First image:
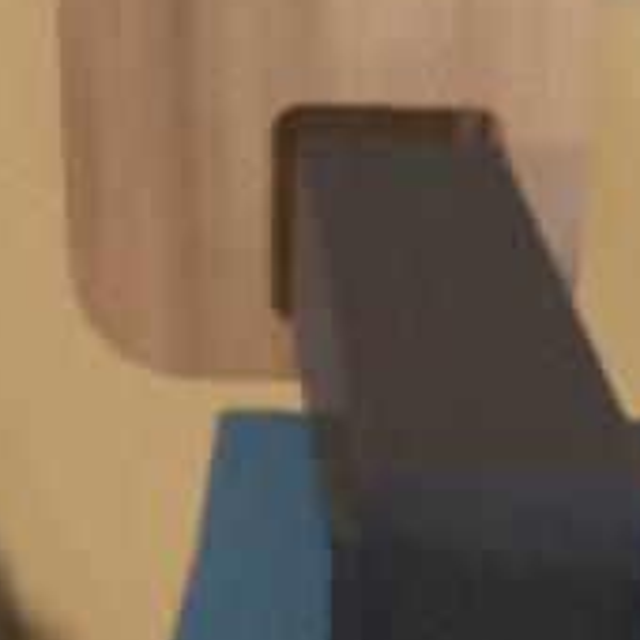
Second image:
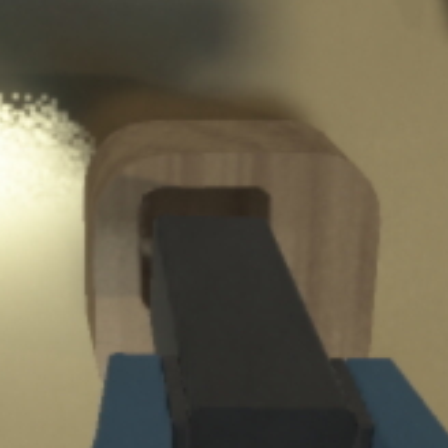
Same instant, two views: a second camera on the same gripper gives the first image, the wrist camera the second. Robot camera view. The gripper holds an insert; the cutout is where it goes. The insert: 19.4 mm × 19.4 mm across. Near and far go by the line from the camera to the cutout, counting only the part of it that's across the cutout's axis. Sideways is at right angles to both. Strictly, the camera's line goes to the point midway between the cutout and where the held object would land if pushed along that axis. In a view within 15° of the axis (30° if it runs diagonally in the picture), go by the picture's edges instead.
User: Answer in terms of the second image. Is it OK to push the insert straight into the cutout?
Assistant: Not yet. Swing the insert's back end 3° to the right, pivoting on its tip. Then push it straight in.

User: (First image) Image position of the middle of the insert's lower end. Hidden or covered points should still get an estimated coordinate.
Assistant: (397, 240)

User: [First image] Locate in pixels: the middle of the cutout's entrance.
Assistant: (388, 219)

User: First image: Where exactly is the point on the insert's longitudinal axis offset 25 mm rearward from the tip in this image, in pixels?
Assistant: (425, 335)

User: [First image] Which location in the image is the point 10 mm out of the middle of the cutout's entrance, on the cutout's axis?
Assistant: (391, 253)

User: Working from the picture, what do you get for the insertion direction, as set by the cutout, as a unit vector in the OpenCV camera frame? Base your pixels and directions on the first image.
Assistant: [-0.05, -0.46, 0.89]

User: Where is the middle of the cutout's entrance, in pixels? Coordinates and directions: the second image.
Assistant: (205, 251)

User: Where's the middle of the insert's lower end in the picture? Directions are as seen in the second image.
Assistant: (209, 272)

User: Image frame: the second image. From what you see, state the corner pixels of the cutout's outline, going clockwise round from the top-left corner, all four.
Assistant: (141, 189), (270, 187), (265, 309), (141, 313)

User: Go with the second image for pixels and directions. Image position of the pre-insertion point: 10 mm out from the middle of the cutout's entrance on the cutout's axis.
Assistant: (214, 270)

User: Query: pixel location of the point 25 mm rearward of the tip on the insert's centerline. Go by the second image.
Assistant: (224, 327)

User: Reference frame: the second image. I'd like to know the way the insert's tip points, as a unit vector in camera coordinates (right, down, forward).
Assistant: [-0.11, -0.45, 0.88]

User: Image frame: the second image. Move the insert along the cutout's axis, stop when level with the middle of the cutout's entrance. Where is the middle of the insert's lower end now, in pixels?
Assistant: (201, 256)

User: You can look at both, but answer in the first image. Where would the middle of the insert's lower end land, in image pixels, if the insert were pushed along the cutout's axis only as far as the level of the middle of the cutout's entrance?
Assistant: (394, 211)
